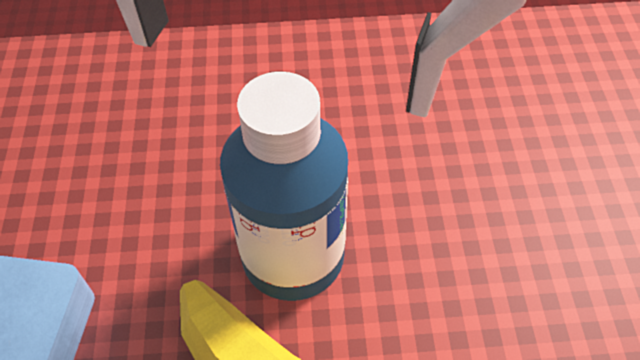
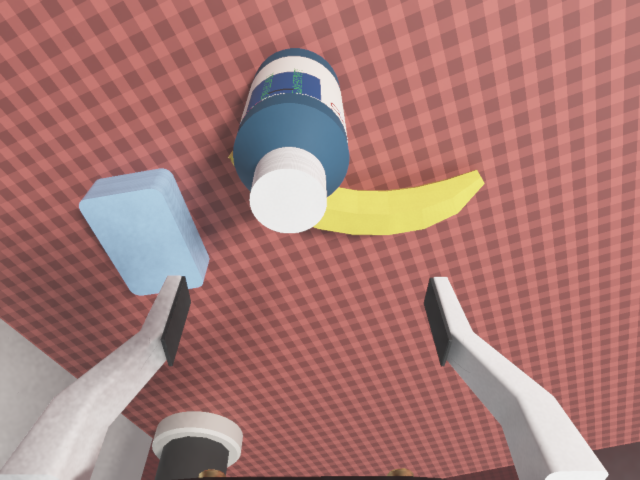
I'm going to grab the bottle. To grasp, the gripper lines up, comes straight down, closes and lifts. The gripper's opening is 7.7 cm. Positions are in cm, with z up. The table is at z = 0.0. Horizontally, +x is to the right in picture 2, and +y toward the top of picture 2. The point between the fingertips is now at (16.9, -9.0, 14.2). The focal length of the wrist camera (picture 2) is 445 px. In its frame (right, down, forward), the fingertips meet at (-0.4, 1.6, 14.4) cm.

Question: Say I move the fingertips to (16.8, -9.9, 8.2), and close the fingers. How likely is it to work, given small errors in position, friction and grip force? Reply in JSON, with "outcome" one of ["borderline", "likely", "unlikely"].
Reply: {"outcome": "unlikely"}

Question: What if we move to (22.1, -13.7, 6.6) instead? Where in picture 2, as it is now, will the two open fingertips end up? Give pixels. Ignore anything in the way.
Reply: (337, 250) and (483, 251)

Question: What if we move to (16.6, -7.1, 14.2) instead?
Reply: (167, 244) and (425, 246)

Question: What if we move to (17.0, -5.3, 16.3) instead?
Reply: (144, 240) and (471, 242)

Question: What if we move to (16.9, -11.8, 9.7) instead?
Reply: (222, 264) and (396, 266)

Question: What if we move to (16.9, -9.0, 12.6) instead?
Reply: (198, 257) and (417, 258)

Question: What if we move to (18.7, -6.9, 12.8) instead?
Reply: (243, 211) and (483, 214)

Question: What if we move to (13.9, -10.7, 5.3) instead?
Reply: (174, 188) and (327, 190)

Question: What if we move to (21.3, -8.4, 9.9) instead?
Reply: (324, 200) and (519, 202)
